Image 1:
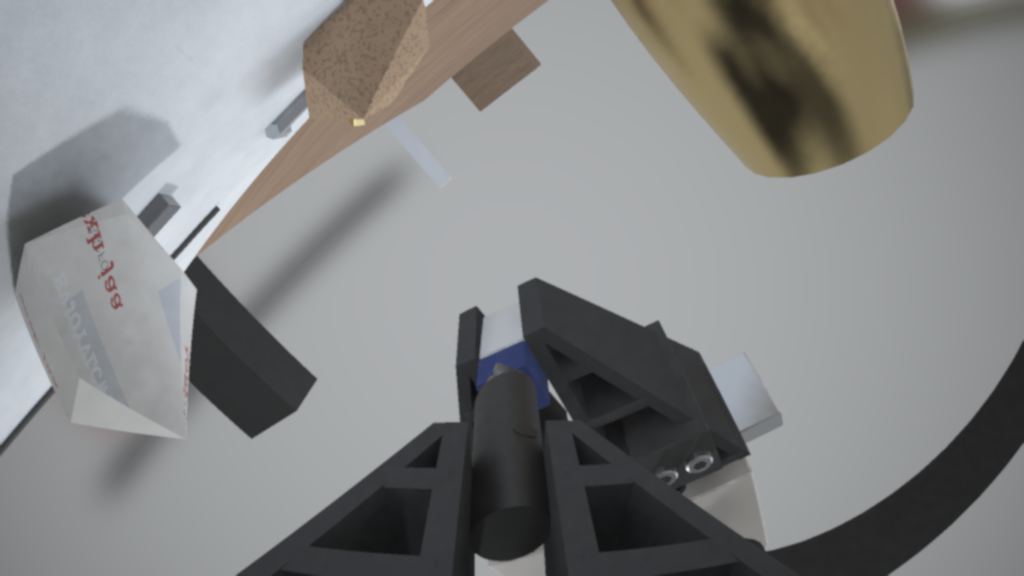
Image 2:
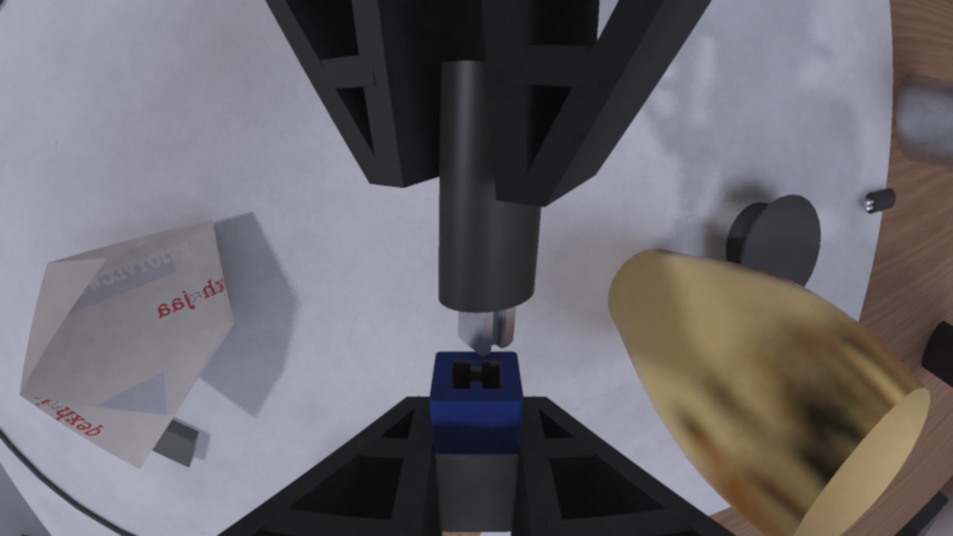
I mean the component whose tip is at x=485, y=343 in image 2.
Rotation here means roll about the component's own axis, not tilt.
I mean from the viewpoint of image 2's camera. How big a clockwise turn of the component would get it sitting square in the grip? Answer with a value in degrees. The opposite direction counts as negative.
-24.8
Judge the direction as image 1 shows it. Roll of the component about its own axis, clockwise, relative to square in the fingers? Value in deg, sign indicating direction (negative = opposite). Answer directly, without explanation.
24.8
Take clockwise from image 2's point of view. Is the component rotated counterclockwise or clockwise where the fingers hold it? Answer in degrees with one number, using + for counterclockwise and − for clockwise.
-24.8
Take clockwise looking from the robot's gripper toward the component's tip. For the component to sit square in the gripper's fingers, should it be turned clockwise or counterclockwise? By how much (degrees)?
Counterclockwise, 24.8°
